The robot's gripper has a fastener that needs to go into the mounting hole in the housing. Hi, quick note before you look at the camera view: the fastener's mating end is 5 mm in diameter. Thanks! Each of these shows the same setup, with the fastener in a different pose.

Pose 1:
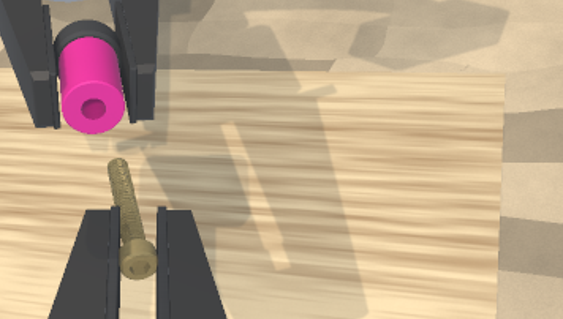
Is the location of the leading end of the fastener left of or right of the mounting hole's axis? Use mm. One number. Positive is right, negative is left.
4.0
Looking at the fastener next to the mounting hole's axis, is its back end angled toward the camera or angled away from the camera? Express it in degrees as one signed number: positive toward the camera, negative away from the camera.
2
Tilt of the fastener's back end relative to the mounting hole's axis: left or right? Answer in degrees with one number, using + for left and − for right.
-3
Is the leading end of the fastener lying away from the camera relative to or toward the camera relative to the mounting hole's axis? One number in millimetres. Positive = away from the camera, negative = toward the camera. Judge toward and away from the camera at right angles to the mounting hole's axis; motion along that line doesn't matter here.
-4.0
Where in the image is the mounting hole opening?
[93, 109]
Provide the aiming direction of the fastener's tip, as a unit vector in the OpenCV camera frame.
[-0.16, -0.68, 0.71]

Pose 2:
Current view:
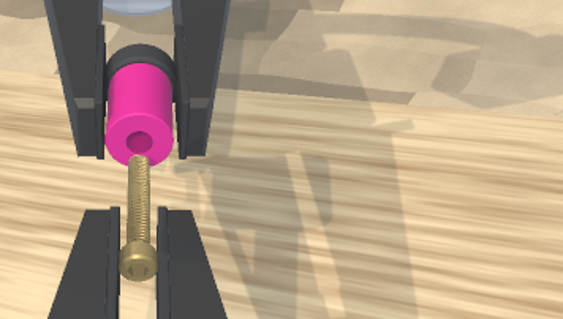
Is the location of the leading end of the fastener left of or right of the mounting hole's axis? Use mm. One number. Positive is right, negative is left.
0.0
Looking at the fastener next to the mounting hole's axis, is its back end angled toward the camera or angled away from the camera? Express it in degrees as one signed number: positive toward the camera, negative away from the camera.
0
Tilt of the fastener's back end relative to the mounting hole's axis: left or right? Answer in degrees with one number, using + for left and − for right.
0
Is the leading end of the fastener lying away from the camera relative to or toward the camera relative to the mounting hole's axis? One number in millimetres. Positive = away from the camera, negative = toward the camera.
-2.2
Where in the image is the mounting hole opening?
[139, 142]
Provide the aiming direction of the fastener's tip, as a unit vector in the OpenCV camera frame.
[0.00, -0.72, 0.70]

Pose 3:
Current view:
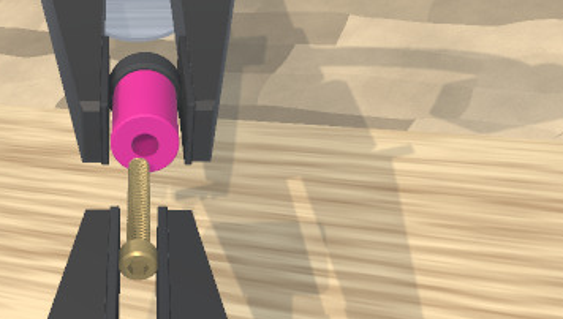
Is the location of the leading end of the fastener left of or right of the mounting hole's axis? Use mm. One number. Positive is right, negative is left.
-1.4
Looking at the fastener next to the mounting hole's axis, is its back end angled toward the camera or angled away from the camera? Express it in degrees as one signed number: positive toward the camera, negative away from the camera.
-2
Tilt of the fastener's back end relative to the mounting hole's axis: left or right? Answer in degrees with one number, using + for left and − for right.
0
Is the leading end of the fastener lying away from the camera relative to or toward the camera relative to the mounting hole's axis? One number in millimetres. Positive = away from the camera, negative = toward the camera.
-0.2
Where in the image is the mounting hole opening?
[145, 145]
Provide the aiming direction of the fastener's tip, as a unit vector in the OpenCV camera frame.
[0.00, -0.69, 0.73]

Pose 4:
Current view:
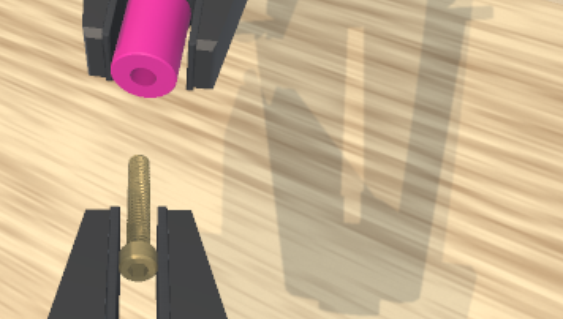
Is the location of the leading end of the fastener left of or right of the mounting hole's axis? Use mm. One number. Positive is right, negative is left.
3.6
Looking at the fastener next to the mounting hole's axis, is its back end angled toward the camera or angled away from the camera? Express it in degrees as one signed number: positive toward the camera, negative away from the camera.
19
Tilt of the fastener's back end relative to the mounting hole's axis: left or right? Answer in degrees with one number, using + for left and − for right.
-7
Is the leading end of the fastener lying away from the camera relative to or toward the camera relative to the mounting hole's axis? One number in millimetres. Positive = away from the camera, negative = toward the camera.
-0.7
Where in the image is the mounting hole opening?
[143, 77]
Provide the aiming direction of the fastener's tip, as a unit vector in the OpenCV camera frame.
[0.00, -0.72, 0.70]

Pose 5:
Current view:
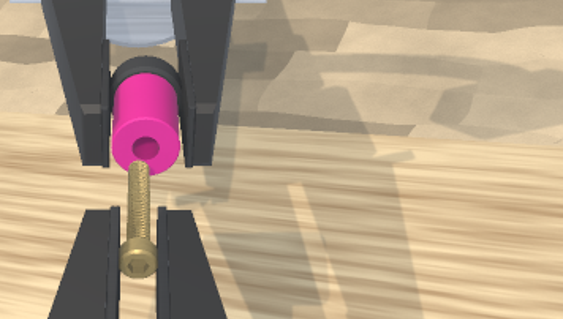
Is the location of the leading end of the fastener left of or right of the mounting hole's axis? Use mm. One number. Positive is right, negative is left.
-1.6
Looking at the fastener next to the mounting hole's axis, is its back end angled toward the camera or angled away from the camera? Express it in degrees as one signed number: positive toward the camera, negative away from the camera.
0
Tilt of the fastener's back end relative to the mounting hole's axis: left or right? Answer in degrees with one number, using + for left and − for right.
0
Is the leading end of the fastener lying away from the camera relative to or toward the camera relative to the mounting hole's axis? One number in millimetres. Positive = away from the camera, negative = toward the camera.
0.5
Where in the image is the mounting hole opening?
[145, 148]
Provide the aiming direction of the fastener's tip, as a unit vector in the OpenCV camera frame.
[0.00, -0.66, 0.75]

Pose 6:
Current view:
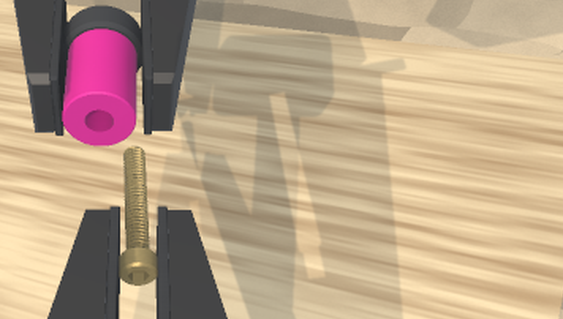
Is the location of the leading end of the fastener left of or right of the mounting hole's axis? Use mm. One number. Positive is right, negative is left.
8.1
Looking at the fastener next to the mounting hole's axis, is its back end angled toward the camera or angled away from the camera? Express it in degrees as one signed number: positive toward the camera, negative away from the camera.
0
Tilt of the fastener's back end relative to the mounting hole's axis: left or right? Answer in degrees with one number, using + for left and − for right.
-2
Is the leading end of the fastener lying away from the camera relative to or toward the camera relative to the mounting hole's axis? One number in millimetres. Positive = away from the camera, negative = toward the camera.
5.5
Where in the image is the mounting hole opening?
[99, 121]
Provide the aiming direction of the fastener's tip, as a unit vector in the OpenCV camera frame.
[-0.03, -0.80, 0.59]

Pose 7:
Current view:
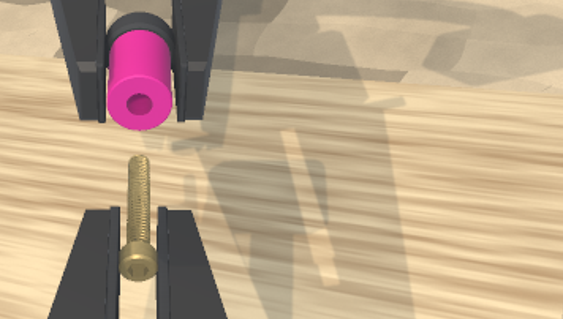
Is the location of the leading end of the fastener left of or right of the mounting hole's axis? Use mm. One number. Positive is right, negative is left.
0.0
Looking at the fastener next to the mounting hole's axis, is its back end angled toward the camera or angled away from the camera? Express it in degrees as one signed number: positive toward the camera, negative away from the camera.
0
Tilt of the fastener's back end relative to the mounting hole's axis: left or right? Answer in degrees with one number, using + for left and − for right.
0
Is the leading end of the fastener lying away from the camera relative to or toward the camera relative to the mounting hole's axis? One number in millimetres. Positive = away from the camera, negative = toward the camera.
0.0
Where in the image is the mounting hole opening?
[139, 104]
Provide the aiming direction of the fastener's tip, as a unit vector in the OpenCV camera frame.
[0.00, -0.72, 0.70]

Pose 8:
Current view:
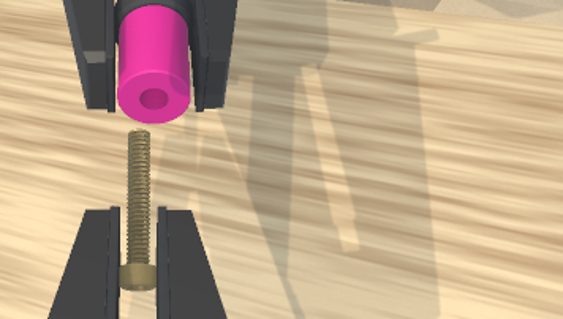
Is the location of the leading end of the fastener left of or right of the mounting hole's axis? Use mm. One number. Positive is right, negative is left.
-3.3
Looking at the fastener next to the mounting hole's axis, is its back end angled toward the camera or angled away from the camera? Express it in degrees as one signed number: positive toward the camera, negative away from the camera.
-19
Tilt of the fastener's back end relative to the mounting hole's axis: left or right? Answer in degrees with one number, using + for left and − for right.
0
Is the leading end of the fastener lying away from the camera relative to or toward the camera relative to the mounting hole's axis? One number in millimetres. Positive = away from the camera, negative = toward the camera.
-0.2
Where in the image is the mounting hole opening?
[154, 99]
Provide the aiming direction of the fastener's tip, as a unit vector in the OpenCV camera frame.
[0.00, -0.97, 0.25]
